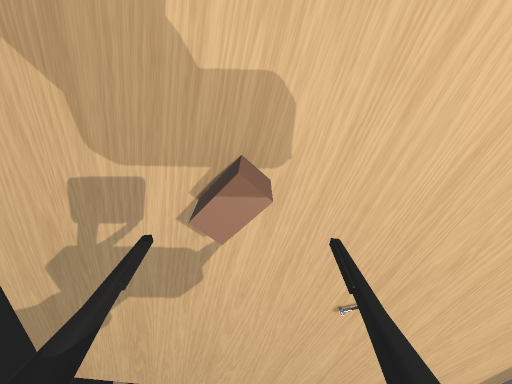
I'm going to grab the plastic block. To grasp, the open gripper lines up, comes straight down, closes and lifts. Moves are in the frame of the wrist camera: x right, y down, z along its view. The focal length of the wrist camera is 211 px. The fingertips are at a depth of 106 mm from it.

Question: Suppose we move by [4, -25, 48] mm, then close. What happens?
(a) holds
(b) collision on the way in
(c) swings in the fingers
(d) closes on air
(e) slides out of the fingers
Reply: e

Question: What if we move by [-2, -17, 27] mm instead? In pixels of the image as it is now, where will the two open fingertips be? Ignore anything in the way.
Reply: [169, 200] and [311, 203]

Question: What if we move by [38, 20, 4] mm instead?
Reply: [229, 274] and [398, 276]

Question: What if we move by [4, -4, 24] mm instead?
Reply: [178, 222] and [322, 225]
